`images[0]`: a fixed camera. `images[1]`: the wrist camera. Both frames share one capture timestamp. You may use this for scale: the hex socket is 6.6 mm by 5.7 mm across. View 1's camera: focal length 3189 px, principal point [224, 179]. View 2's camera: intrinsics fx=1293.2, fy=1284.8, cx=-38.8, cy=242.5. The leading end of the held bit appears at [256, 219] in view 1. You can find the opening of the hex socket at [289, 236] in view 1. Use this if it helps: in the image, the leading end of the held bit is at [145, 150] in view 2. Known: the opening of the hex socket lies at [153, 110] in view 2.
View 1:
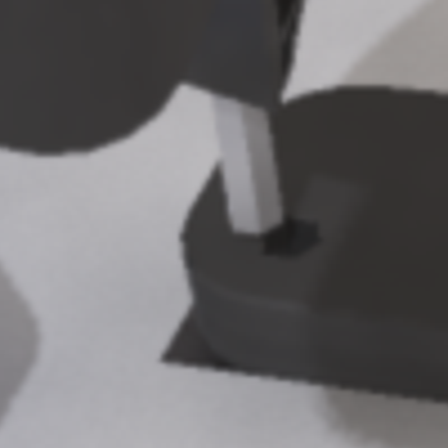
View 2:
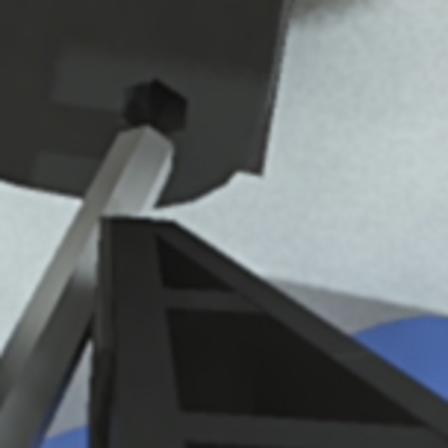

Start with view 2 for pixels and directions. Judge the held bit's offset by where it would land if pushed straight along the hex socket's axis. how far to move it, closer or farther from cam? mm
closer, 3.2 mm
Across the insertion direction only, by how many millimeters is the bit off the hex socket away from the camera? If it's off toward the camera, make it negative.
+3.2 mm
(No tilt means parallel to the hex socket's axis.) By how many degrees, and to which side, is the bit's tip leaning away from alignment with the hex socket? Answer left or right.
2 degrees, right
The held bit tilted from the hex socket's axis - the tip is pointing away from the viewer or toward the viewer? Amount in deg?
away, 1°
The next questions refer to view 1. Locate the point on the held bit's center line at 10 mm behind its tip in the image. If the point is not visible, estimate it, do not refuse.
[243, 138]
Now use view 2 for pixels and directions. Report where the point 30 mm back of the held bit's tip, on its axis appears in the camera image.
[40, 360]
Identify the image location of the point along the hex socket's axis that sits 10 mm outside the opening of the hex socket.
[126, 172]
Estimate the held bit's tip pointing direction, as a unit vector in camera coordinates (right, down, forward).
[0.36, -0.57, 0.74]
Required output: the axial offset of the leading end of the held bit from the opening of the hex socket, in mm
1.7 mm
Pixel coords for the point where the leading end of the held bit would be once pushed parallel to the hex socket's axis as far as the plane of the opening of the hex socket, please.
[149, 140]
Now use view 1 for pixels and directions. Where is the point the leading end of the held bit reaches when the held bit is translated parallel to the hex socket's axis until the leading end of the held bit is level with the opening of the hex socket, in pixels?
[259, 232]
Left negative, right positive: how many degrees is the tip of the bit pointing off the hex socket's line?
-2°
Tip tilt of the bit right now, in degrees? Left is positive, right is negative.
+2°
